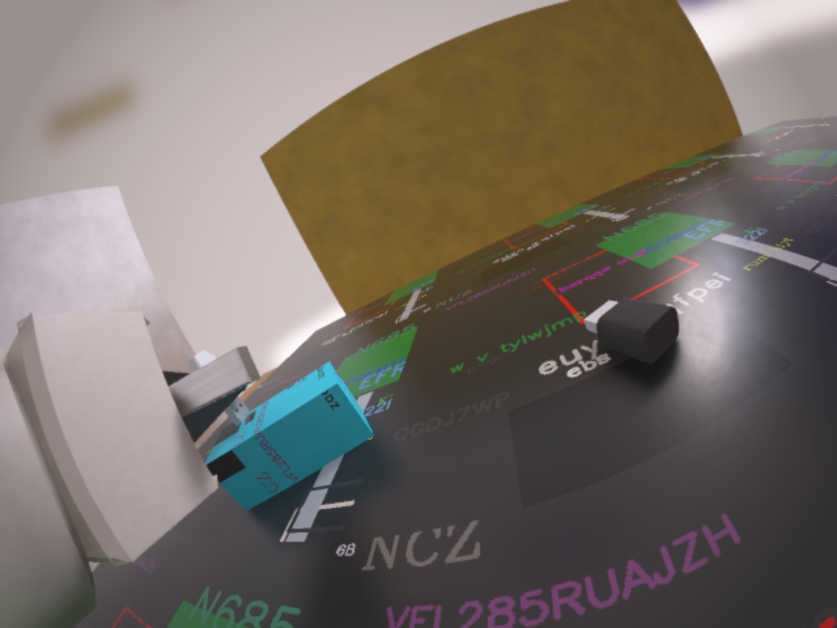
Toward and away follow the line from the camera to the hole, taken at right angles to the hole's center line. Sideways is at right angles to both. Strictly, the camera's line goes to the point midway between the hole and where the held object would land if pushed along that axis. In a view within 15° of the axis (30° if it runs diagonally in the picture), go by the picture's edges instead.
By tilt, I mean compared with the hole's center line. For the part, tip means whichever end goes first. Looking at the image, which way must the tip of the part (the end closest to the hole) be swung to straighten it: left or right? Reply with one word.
left
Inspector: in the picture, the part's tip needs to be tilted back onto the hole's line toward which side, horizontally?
Left
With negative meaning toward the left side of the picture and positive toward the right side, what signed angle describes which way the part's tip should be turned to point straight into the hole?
-3°
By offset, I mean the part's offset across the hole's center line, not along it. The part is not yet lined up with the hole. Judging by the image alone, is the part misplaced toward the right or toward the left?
Toward the left
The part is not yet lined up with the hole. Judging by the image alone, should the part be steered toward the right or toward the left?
Toward the right
